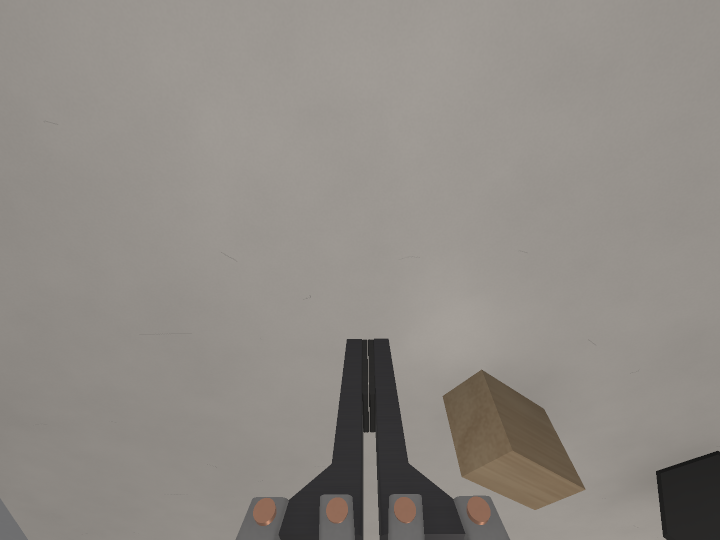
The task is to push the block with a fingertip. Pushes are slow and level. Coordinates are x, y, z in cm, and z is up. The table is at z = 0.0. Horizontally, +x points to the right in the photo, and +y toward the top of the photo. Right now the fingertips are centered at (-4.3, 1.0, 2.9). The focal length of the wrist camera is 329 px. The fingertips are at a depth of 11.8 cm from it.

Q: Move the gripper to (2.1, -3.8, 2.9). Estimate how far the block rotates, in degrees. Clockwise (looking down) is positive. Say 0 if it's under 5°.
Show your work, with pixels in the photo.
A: The push goes from (368, 358) to (512, 435).
In the photo, it goes mostly right.
The center of mass is at (507, 438). Projected to the push's height, it's at (514, 457).
The push's line passes above the center of mass.
Pushing right, above the center of mass, turns it clockwise.
Answer: 16

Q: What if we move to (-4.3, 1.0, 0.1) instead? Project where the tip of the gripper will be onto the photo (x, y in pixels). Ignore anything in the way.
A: (367, 309)

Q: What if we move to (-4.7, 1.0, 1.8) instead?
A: (357, 337)

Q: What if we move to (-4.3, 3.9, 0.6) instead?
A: (368, 257)

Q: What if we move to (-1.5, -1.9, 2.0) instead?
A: (433, 389)

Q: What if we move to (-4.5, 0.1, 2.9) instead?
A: (363, 376)

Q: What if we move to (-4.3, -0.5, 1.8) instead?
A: (367, 364)

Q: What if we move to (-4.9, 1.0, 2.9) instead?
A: (353, 358)
